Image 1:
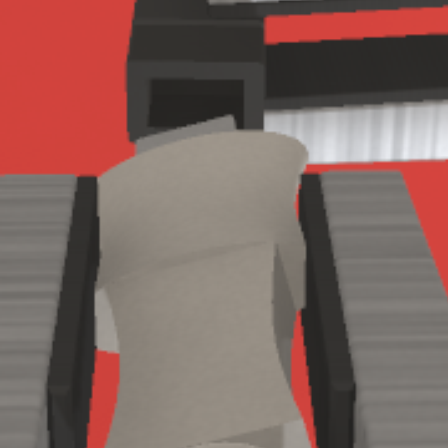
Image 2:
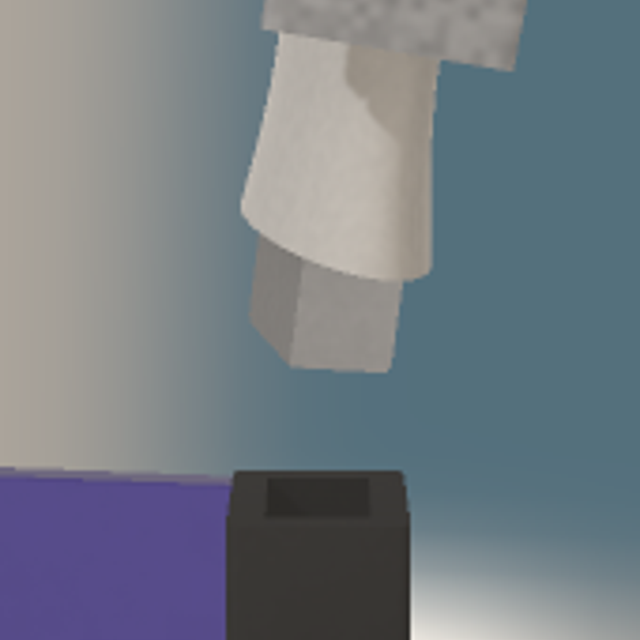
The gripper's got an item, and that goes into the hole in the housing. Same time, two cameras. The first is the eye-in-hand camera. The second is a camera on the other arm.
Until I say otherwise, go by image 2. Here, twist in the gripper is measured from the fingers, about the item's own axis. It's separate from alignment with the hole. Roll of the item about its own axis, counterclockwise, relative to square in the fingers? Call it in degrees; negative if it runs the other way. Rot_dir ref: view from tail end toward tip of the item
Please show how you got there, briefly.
Across its tip, its midline runs from (270, 344) to (363, 350)
Square in the fingers, that would run from (269, 341) to (365, 353)
So it's rolled about 15° counterclockwise
Answer: 15
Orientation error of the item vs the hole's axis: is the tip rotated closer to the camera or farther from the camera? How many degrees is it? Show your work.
If it were straight, the item would be seen about 80° from end-on
It's seen about 76° from end-on
Its tail end leans 80 - 76 = 4° closer to the camera, so its tip points farther from the camera
Answer: Farther, 4°
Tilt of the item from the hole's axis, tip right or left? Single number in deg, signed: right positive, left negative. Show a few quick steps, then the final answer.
Tip at (317, 347)
10 mm back along its center line: (339, 182)
If it were straight, that would be at (317, 179)
The difference has a component of 21.8 px right
At about 17.07 px/mm, that's 21.8 / 17.07 = 1.3 mm
Its tail end leans asin(1.3 / 10) = 7° that way, so its tip points left
Answer: -7
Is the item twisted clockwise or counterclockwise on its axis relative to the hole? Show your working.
Across its tip, its midline runs from (270, 344) to (363, 350)
Matched to the hole, that would run from (269, 341) to (365, 353)
So it's rolled about 15° counterclockwise
Answer: Counterclockwise
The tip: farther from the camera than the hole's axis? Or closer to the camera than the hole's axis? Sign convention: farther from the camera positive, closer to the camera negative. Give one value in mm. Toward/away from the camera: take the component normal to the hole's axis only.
0.0
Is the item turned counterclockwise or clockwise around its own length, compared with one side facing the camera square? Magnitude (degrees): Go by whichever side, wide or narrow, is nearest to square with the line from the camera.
Counterclockwise, 17°
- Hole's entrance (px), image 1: (195, 103)
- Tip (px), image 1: (191, 150)
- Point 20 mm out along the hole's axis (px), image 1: (187, 210)
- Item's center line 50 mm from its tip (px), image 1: (210, 439)
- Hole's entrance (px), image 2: (318, 496)
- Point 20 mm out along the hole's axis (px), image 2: (318, 164)
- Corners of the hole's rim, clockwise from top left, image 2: (267, 477), (369, 477), (372, 517), (263, 517)
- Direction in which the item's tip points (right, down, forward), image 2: [-0.13, 0.94, 0.31]
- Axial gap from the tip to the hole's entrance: 9.1 mm
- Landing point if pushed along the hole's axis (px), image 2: (317, 496)
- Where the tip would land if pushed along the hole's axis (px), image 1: (195, 104)
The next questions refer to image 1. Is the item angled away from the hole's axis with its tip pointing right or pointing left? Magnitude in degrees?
Left, 3°
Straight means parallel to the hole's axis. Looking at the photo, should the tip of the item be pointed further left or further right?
It should be pointed further right.
